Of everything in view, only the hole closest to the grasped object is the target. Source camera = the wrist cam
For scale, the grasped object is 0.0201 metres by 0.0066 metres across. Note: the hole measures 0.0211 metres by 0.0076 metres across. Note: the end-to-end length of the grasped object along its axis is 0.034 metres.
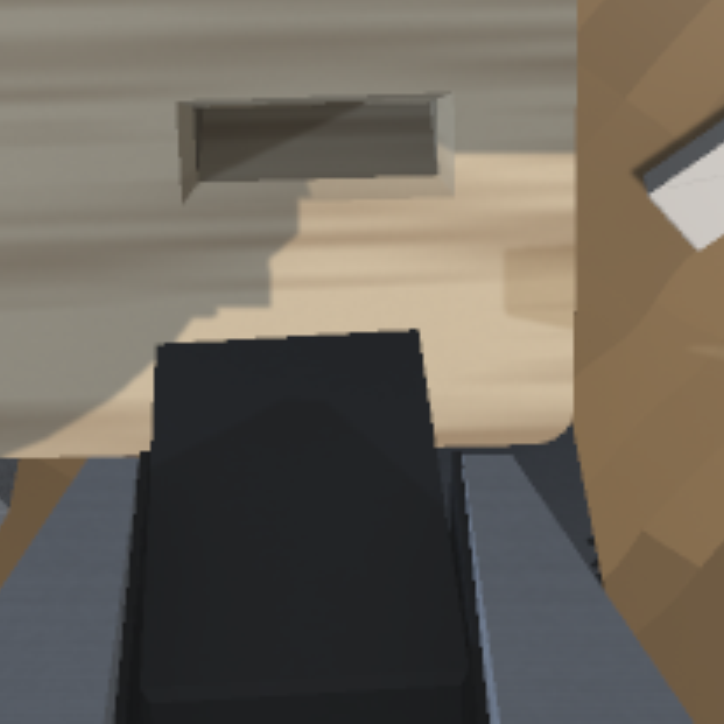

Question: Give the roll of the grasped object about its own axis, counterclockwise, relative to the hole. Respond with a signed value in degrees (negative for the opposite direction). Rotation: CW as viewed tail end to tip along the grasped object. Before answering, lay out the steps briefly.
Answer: Across its tip, its midline runs from [166, 374] to [411, 360]
Matched to the hole, that would run from [166, 373] to [411, 361]
So it's rolled about 0°
Final answer: 0
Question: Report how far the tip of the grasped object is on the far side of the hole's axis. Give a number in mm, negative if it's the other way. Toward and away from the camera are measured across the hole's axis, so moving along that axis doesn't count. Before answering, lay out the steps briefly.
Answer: Tip at [288, 367], hole at [316, 149]
Gap along the axis ≈ 21.8 mm
Pushed straight in, it lands at [290, 206]
Its miss has a component of 57.3 px to the far side
Scale that way ≈ 10.01 px/mm
Offset = 57.3 / 10.01 = 5.7 mm
Final answer: 5.7
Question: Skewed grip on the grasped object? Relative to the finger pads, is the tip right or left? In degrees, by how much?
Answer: 2° left
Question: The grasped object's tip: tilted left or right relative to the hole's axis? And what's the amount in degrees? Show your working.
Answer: Tip at [288, 367]
30 mm back along its center line: [304, 676]
If it were straight, that would be at [286, 674]
The difference has a component of 18.0 px right
At about 15.88 px/mm, that's 18.0 / 15.88 = 1.1 mm
Its tail end leans asin(1.1 / 30) = 2° that way, so its tip points left
Final answer: 2° left
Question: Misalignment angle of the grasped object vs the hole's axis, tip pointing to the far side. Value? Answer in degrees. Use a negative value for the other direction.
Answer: 0
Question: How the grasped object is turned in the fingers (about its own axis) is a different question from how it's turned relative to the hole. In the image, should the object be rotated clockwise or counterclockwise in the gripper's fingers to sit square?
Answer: clockwise
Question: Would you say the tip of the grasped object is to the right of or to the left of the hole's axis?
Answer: left
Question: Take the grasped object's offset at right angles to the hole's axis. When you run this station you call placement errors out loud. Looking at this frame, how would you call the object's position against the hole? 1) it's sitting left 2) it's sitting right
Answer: 1
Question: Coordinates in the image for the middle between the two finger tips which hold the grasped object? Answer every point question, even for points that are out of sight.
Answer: [300, 531]
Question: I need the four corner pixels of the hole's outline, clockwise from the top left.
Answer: [192, 114], [438, 107], [439, 184], [196, 191]
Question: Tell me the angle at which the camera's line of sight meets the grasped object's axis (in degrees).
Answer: 38
